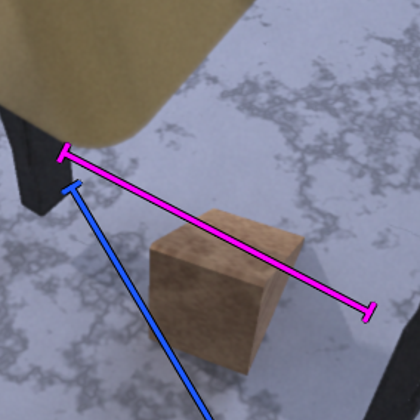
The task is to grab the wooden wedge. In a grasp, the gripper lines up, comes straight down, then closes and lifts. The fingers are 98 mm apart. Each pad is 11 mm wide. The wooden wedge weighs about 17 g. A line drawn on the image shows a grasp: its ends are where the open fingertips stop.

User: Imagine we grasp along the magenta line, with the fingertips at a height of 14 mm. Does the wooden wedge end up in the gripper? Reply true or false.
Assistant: true
